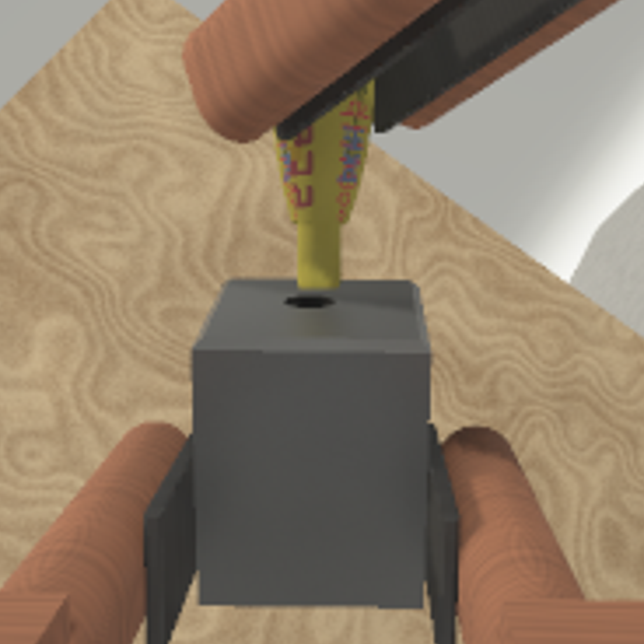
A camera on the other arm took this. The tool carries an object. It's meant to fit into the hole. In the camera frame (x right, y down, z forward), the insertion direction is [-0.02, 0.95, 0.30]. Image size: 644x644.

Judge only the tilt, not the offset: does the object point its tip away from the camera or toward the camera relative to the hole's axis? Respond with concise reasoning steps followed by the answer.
If it were straight, the object would be seen about 77° from end-on
It's seen about 91° from end-on
Its rear end leans 91 - 77 = 14° away from the camera, so its tip points toward the camera
Answer: toward
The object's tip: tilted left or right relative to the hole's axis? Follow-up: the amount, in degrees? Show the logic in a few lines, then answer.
Tip at [318, 288]
20 mm back along its center line: [321, 132]
If it were straight, that would be at [319, 132]
The difference has a component of 3.0 px right
At about 7.91 px/mm, that's 3.0 / 7.91 = 0.4 mm
Its rear end leans asin(0.4 / 20) = 1° that way, so its tip points left
Answer: left, 1°
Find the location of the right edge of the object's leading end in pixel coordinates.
[337, 289]
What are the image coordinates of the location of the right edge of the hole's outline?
[334, 301]
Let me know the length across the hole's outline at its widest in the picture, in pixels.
50 px
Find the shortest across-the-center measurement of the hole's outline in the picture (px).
12 px
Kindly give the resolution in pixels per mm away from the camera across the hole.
1.9
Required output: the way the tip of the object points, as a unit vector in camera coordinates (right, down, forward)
[-0.02, 1.00, 0.06]
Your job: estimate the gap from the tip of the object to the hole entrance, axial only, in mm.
1.4 mm
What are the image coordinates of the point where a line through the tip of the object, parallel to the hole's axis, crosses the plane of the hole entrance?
[318, 299]
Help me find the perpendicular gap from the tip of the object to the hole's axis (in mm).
1.8 mm
